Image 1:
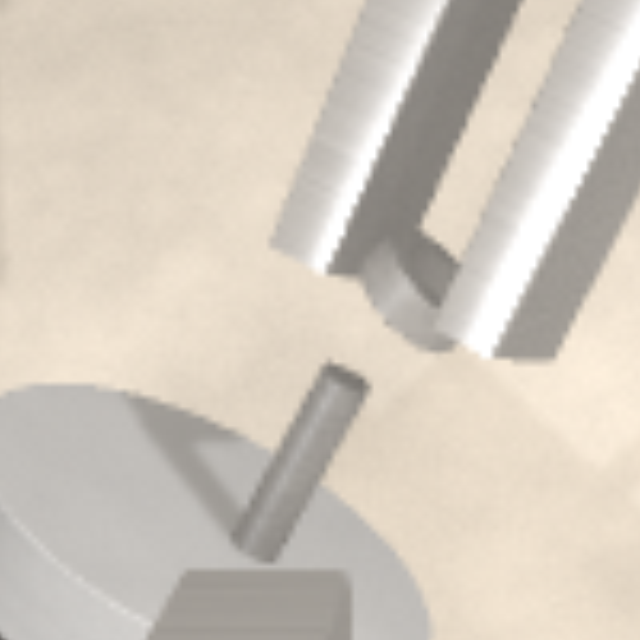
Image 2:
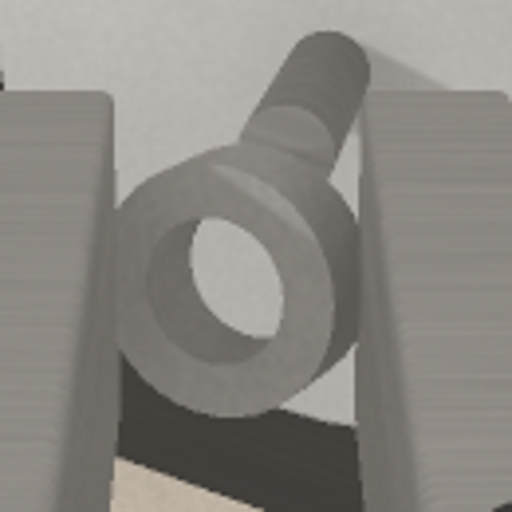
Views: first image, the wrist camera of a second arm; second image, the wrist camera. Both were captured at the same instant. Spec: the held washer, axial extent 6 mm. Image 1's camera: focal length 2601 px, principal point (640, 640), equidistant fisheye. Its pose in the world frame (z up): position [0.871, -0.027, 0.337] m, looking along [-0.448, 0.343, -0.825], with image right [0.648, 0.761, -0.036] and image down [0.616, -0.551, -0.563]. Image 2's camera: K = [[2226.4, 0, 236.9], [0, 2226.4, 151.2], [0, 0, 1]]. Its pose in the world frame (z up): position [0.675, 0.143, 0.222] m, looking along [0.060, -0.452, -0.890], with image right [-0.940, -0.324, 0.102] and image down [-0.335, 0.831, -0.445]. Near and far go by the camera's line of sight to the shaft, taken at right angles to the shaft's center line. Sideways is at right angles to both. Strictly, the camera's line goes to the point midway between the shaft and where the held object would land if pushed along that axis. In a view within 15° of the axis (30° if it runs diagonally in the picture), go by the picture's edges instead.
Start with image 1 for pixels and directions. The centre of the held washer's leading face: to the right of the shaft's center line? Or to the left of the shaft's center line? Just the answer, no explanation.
right

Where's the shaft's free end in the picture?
(346, 378)

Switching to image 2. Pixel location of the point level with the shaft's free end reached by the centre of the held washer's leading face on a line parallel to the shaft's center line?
(278, 220)

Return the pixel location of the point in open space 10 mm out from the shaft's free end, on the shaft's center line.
(265, 192)

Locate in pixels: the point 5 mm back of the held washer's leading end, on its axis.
(221, 286)

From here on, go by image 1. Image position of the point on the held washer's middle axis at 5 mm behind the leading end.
(431, 280)

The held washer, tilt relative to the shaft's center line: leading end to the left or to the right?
left

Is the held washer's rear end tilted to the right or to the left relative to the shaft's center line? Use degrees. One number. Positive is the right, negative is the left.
16

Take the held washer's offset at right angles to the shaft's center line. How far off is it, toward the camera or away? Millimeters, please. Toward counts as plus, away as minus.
-4 mm

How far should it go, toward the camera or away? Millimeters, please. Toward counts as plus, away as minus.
+4 mm

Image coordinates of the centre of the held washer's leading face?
(405, 305)

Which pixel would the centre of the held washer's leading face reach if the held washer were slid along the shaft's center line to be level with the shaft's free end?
(366, 375)

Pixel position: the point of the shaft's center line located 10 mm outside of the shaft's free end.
(382, 312)

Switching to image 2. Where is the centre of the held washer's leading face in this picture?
(256, 266)

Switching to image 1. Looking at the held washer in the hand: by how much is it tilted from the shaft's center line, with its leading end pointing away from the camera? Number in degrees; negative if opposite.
7

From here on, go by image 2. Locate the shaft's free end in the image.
(285, 154)
